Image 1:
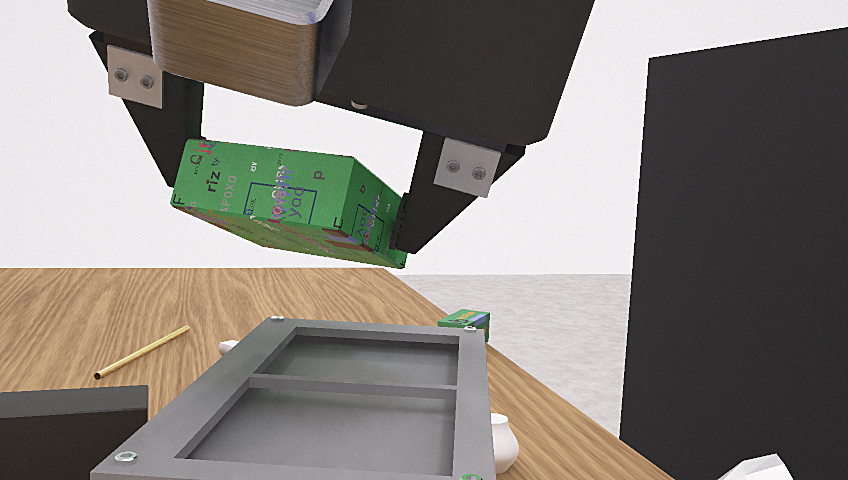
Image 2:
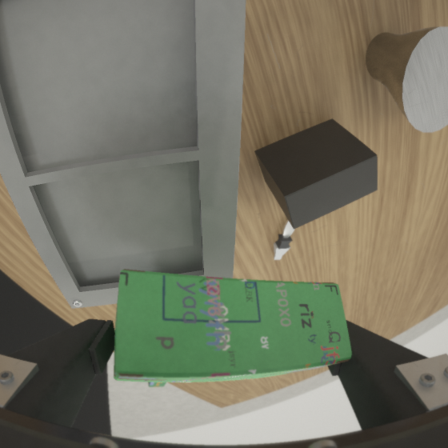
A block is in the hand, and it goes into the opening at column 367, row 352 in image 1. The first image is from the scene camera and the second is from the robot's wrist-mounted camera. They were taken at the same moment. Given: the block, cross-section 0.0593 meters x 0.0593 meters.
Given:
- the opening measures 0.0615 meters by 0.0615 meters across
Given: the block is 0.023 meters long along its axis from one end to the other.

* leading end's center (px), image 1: (294, 240)
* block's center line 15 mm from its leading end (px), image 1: (304, 197)
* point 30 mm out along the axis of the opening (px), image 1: (370, 264)
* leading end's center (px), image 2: (208, 309)
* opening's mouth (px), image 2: (126, 238)
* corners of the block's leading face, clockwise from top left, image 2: (124, 268), (333, 282), (250, 327), (117, 322)
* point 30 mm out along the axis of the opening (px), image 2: (126, 300)
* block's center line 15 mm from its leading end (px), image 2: (211, 354)
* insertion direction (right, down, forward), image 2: [-0.22, -0.64, 0.73]
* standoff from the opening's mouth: 36.4 mm
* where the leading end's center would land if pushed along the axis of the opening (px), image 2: (191, 234)
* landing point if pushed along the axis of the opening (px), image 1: (291, 345)

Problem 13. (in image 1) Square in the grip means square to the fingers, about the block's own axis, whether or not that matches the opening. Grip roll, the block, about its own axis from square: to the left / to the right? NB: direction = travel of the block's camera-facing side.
left

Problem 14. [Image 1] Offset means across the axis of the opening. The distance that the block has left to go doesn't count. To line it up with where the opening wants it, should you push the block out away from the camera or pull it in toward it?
Pull in

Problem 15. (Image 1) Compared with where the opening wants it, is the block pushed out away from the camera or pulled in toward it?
Pushed out

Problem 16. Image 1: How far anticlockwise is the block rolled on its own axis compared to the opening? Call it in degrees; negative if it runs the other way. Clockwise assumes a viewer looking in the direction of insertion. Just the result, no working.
-17

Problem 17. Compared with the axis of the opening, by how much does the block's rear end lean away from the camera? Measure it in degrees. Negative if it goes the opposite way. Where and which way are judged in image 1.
+16

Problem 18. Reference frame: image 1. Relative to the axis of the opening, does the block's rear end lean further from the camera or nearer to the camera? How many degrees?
16° further

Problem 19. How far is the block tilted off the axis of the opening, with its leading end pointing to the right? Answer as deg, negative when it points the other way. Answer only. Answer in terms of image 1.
-11
